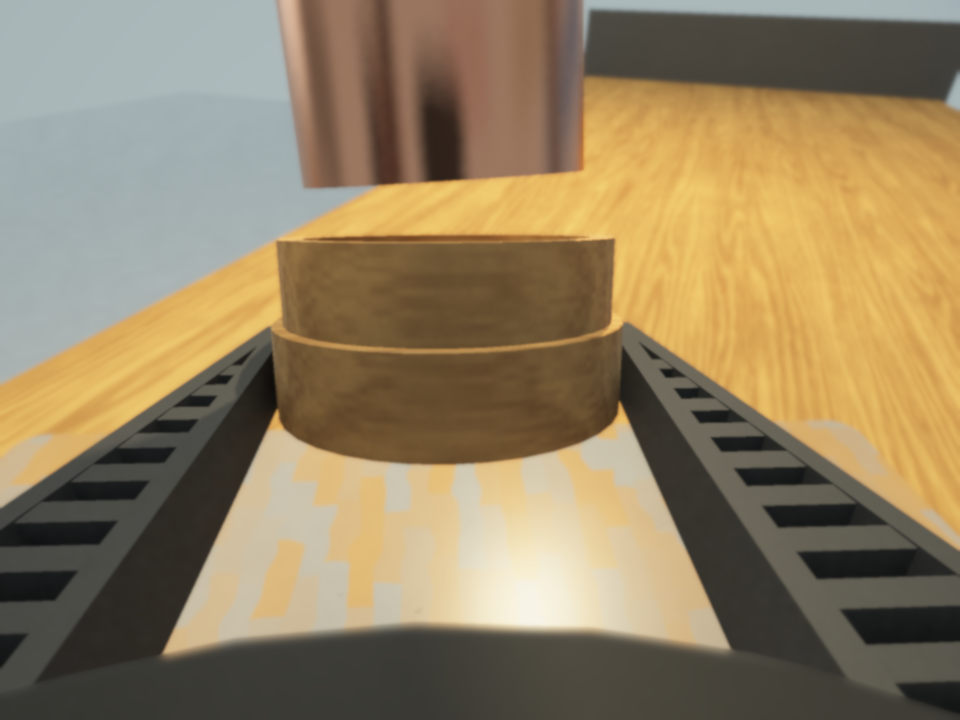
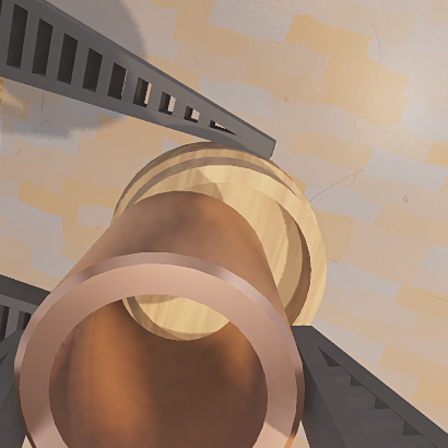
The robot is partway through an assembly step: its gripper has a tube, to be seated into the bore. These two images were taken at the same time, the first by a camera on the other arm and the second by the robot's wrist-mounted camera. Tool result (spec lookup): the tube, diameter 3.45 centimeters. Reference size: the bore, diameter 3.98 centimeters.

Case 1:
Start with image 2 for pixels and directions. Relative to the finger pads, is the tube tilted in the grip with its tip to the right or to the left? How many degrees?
right, 4°

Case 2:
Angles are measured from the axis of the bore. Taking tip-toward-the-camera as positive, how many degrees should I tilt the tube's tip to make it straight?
5 degrees

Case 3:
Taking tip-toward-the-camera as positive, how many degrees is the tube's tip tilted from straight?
-5 degrees

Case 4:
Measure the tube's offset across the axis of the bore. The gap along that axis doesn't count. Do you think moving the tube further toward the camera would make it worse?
Yes

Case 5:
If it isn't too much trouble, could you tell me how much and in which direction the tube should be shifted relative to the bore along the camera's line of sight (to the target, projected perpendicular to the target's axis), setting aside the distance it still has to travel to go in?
3.3 mm away from the camera
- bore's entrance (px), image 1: (448, 237)
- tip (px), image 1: (444, 178)
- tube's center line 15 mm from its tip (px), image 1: (434, 45)
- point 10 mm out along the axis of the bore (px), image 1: (446, 163)
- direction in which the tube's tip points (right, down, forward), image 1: [0.06, 0.95, 0.31]
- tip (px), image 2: (181, 279)
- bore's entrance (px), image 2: (217, 278)
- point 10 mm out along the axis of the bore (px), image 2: (221, 294)
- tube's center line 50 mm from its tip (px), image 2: (162, 378)
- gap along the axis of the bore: 0.0074 m
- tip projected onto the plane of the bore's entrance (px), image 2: (181, 268)
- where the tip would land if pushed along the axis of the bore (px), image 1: (445, 238)
